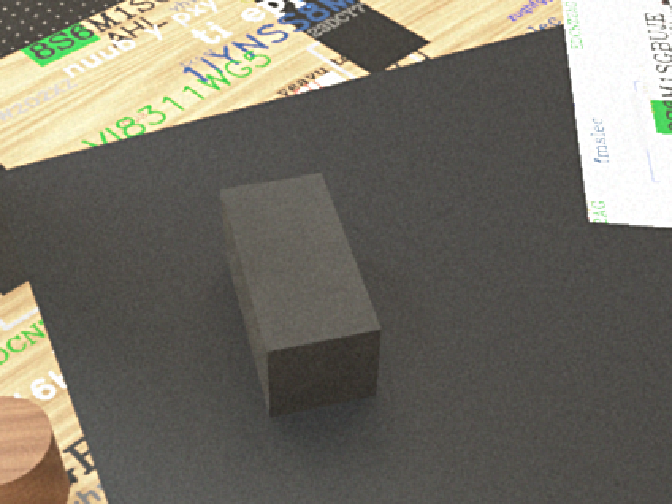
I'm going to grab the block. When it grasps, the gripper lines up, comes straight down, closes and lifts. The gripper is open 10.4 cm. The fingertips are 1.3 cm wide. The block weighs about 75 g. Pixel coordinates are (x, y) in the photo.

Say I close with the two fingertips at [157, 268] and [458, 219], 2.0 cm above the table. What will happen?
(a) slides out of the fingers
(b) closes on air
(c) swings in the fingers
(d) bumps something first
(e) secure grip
e
